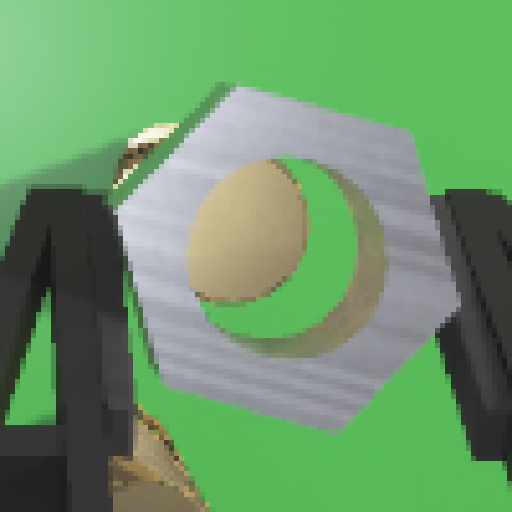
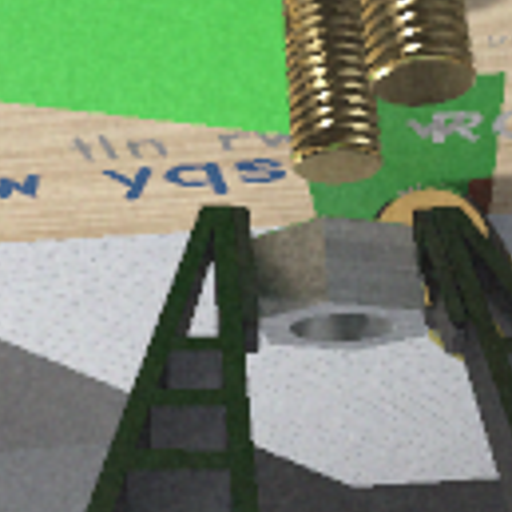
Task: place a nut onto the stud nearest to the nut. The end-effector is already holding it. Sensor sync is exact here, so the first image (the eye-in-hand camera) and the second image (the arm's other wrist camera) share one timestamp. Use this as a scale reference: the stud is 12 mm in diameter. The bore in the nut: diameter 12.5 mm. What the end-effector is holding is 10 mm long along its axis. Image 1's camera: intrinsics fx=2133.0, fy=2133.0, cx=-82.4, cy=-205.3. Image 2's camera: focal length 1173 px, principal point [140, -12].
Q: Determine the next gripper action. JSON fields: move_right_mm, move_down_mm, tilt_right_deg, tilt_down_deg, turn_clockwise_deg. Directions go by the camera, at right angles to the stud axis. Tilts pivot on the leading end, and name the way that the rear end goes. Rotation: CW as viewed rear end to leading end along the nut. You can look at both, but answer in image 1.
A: {"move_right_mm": -1.0, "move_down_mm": -0.4, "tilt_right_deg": 0, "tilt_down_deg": 0, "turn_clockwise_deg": 0}
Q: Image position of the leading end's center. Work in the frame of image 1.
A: [264, 243]
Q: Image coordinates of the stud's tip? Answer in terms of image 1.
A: [230, 224]
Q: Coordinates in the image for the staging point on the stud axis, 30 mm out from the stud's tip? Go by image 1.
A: [296, 267]
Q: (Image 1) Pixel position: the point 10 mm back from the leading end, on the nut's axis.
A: [287, 257]
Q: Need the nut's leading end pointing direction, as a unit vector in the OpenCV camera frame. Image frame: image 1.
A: [0.02, 0.12, 0.99]
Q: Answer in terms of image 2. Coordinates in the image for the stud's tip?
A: [337, 168]
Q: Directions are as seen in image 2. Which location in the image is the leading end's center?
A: [336, 244]
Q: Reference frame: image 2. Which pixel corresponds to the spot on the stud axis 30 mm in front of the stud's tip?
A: [356, 413]
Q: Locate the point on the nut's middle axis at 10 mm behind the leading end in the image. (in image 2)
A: [342, 326]
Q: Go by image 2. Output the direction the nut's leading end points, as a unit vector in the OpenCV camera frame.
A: [0.01, -0.86, 0.51]
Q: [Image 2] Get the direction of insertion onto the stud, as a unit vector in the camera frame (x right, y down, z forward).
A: [0.01, -0.86, 0.51]
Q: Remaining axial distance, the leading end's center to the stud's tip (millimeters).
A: 10.3 mm
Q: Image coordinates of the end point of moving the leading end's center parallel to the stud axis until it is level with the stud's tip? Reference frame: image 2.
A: [330, 166]
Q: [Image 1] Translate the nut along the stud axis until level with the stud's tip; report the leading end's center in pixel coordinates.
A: [243, 230]
